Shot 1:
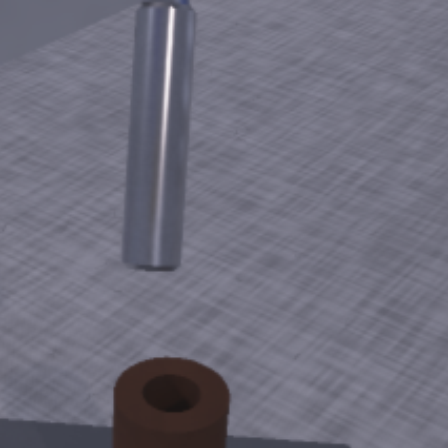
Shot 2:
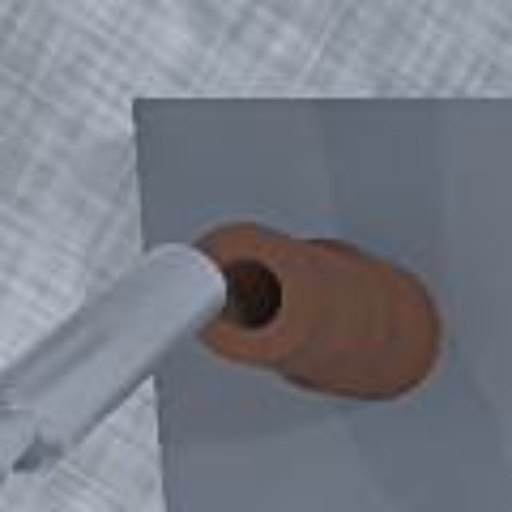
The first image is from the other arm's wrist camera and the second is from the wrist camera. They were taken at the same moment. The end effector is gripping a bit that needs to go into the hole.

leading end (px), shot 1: (150, 269)
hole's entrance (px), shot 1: (171, 393)
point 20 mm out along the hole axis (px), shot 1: (178, 281)
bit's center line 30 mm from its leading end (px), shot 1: (163, 54)
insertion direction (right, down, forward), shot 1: [-0.02, 0.85, 0.52]
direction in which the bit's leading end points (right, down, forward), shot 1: [-0.06, 1.00, 0.03]
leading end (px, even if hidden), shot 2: (189, 279)
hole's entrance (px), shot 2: (247, 293)
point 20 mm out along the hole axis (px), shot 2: (155, 267)
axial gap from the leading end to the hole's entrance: 20.8 mm
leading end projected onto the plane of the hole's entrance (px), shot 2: (280, 305)
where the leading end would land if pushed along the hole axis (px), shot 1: (145, 385)
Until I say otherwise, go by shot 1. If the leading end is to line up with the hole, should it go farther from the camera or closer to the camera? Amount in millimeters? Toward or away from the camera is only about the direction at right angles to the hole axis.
closer, 1.5 mm
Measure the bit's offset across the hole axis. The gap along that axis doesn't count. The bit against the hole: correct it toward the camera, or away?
toward the camera
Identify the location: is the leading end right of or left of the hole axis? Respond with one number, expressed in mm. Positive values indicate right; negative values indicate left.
-4.0
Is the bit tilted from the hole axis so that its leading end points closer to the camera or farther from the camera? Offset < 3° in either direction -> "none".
closer
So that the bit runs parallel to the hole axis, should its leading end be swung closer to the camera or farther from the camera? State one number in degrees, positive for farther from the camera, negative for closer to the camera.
30
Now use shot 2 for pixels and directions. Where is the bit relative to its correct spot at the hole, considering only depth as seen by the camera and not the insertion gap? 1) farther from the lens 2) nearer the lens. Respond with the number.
2
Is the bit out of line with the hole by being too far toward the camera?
Yes
